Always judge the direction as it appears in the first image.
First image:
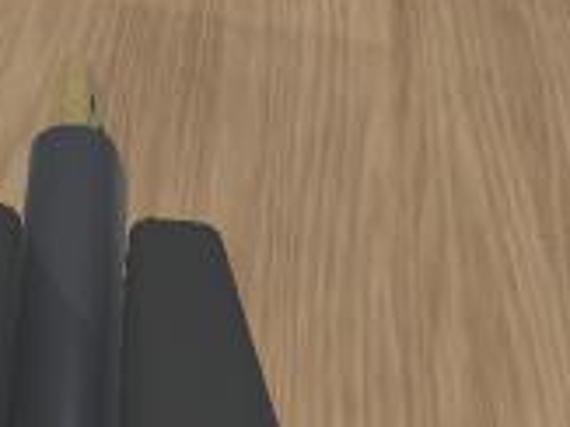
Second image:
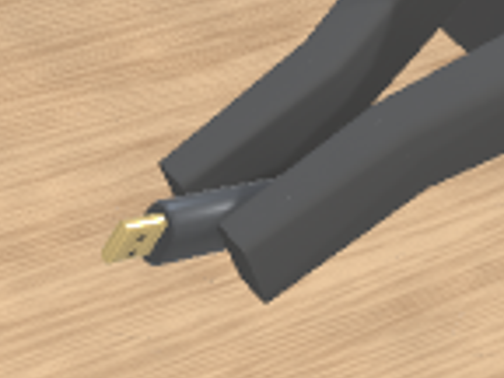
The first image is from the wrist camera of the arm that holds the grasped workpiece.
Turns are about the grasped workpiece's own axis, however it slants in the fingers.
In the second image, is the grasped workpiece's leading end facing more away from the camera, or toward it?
toward
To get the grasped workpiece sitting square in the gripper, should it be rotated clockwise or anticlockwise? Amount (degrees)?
15° clockwise
